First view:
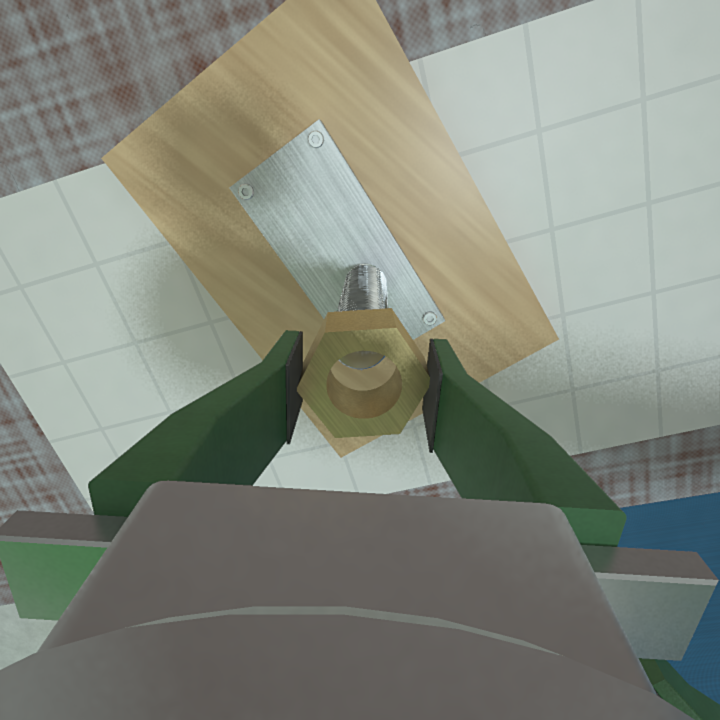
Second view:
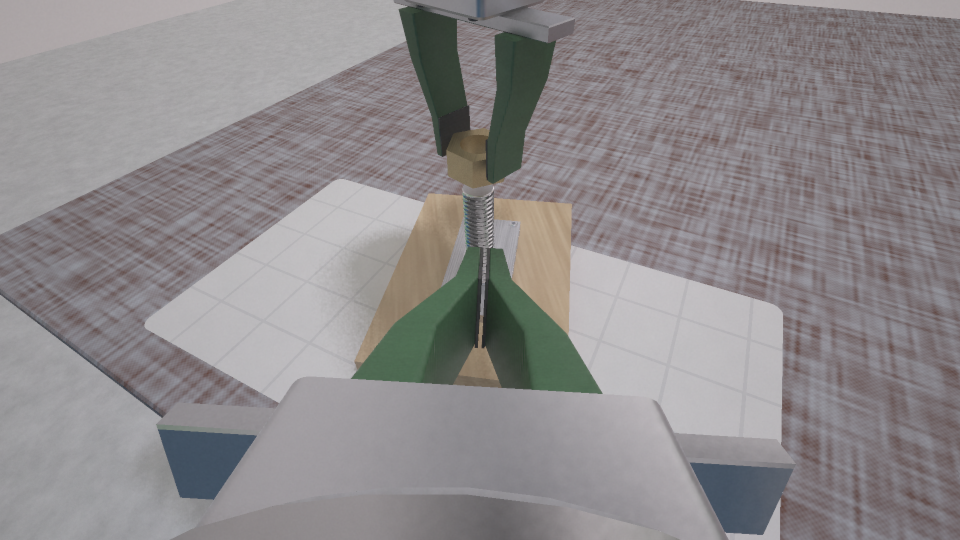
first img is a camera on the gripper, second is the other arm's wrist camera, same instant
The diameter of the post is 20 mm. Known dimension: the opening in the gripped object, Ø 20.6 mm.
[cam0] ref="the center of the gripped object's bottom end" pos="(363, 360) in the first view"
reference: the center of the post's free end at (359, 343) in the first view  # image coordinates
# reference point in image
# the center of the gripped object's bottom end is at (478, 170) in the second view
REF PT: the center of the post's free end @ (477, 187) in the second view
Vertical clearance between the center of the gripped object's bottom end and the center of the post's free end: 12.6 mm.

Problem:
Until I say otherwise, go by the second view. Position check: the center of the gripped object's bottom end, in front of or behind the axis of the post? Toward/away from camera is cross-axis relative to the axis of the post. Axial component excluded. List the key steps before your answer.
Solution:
The second view: leading end at (478, 170), post at (477, 187)
The first view: leading end at (363, 360), post at (359, 343)
Let g be the gap along the axis, d the offset away from the second view's camera, and s the offset to the right in the second view
s ≈ 0.6 mm
In the second view it looks 9.8 mm out along the axis: 0.84 g + 0.55 d = 9.8
In the first view it looks 5.1 mm out along the axis: 0.37 g - 0.61 d - 0.71 s = 5.1
Solving: g = 12.6 mm, d = -1.4 mm
Answer: in front

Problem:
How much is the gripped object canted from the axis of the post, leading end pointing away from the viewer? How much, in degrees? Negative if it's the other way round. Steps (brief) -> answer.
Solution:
Leading end at (478, 170)
10 mm back along its center line: (478, 155)
If it were straight, that would be at (477, 154)
The difference has a component of 0.3 px toward the viewer
At about 0.89 px/mm, that's 0.3 / 0.89 = 0.3 mm
Its back end leans asin(0.3 / 10) = 2° that way, so its leading end points away from the viewer
Answer: +2
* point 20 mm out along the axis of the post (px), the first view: (357, 368)
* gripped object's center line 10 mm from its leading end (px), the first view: (363, 374)
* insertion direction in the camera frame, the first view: [0.03, -0.40, 0.92]
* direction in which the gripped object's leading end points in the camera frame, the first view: [-0.01, -0.40, 0.92]
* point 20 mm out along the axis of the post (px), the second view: (476, 157)
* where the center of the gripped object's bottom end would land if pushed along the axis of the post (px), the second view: (478, 188)
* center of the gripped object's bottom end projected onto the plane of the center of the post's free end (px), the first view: (364, 345)

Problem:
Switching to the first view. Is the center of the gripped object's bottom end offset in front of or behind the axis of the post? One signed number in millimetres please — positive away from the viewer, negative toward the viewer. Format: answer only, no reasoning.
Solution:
+0.5

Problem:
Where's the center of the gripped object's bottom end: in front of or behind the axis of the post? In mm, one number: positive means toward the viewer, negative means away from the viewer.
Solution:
-0.5
